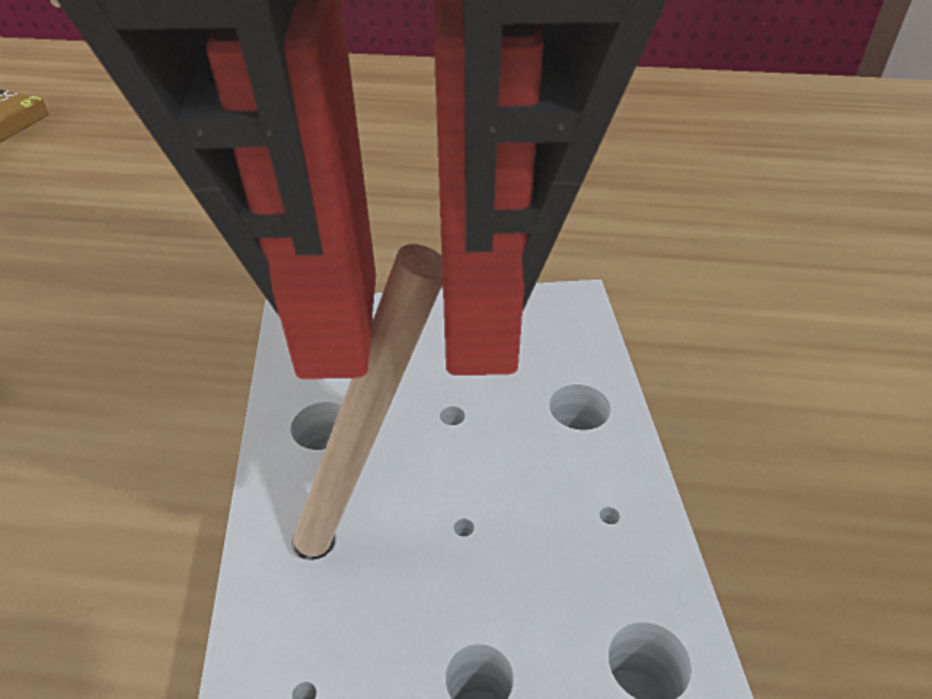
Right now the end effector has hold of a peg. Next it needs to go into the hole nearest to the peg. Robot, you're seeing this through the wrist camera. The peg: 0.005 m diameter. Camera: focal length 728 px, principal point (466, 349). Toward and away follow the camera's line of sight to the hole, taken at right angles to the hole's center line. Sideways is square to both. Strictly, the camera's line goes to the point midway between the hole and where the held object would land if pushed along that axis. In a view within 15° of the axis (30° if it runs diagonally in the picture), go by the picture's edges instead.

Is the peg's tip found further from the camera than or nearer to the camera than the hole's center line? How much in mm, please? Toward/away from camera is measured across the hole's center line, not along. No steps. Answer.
1 mm nearer

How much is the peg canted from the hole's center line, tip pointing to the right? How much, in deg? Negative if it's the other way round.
-19
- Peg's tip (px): (312, 539)
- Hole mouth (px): (314, 539)
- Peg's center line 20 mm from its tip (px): (347, 451)
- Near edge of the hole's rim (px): (319, 557)
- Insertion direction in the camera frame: [0.00, 0.72, 0.69]
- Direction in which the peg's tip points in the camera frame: [-0.34, 0.69, 0.64]
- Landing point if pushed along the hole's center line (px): (314, 549)
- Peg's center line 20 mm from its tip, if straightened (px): (286, 447)
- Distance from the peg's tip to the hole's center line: 1 mm
